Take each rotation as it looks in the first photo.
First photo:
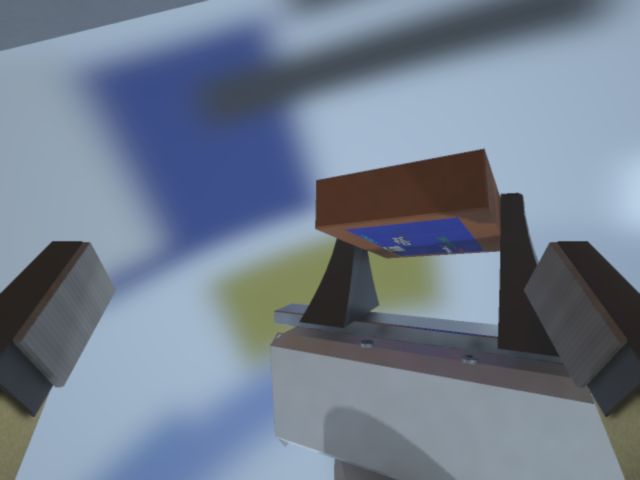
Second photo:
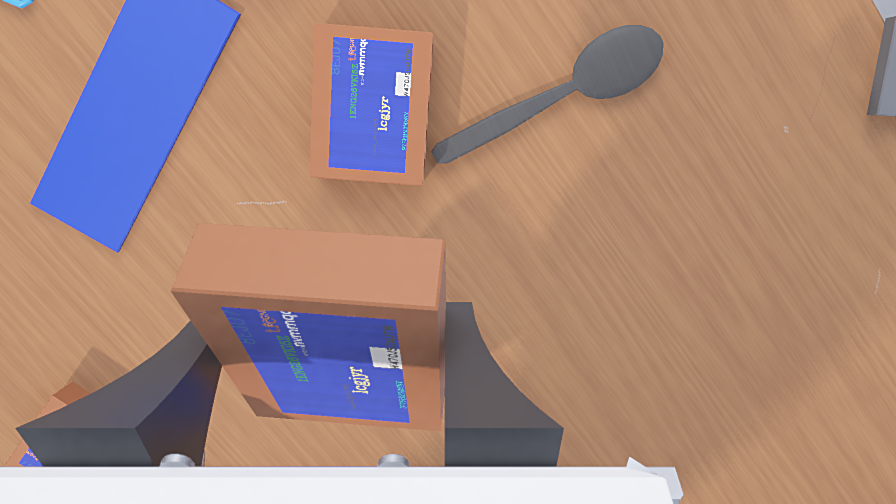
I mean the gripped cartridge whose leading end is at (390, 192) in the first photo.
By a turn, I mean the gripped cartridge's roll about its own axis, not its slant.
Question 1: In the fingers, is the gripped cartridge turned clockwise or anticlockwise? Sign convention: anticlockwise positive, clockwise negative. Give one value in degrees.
5
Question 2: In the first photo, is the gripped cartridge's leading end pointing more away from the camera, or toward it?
toward
